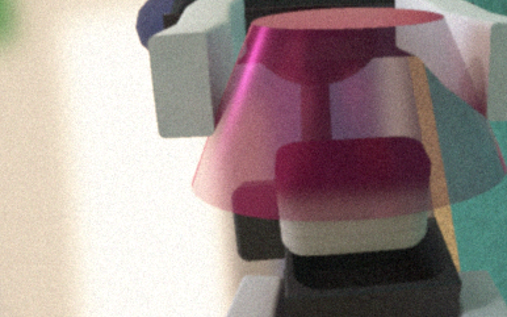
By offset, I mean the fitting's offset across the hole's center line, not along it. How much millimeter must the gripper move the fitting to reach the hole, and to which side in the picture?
2.6 mm to the right
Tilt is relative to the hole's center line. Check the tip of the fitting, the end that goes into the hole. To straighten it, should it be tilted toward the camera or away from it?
Away from it
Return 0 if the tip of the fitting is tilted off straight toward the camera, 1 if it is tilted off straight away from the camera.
0
